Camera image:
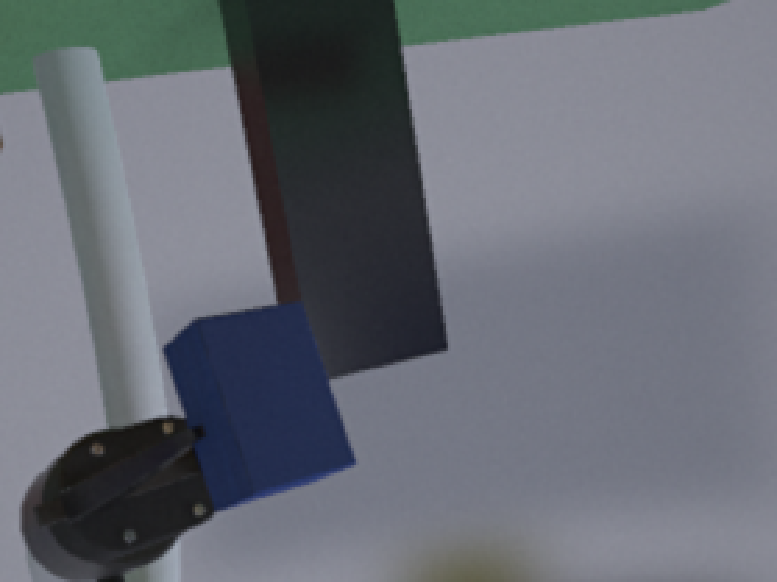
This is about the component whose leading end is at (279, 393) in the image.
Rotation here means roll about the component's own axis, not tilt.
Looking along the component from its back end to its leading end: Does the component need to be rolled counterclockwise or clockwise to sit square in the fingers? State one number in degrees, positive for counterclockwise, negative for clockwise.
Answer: -3

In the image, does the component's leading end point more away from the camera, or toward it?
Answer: Toward
